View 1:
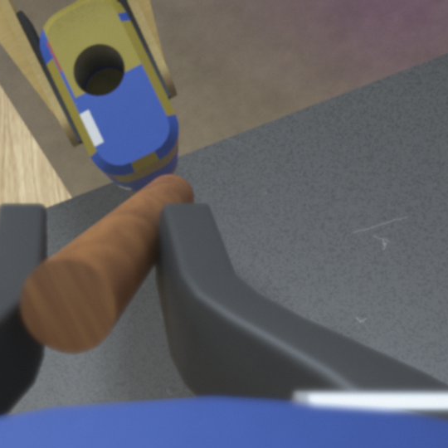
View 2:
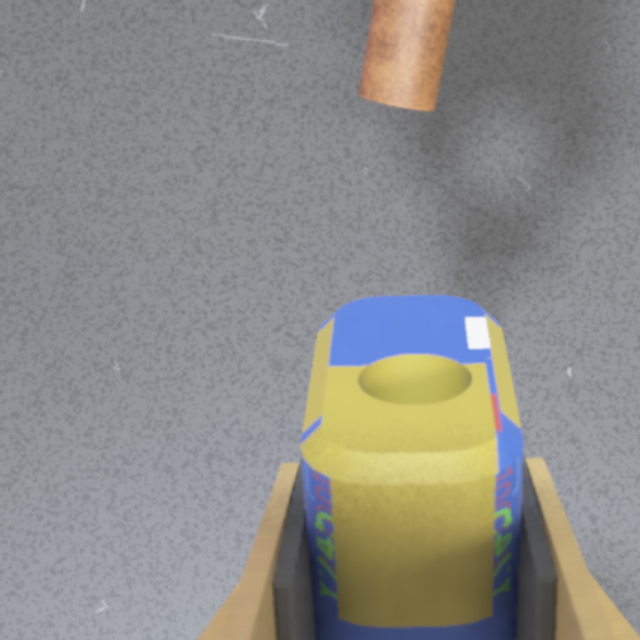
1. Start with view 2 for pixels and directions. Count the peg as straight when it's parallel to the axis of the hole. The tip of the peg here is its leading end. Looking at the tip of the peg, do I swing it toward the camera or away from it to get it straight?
Away

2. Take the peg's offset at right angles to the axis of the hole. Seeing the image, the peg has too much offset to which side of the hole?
The left

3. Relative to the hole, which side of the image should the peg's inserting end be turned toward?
Right

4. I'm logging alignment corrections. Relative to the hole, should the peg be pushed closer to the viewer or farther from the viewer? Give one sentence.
It should be pushed closer to the viewer.

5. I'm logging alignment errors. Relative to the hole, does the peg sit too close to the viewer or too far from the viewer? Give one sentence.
It sits too far from the viewer.
